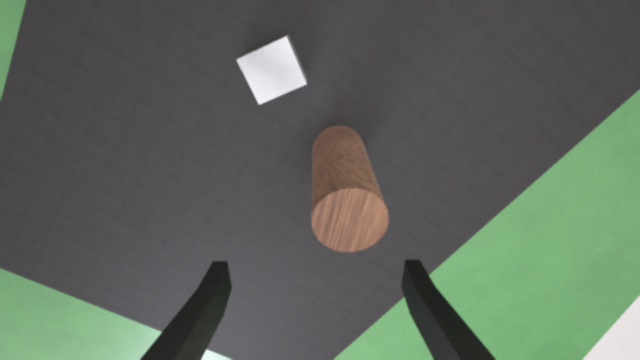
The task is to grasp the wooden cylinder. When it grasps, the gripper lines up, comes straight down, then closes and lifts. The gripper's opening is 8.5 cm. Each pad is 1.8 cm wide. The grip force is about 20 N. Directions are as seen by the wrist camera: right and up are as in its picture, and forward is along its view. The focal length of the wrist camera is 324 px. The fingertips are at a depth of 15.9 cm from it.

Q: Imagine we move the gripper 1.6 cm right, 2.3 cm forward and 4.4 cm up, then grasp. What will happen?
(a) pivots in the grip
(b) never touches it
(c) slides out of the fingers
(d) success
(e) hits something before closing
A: d
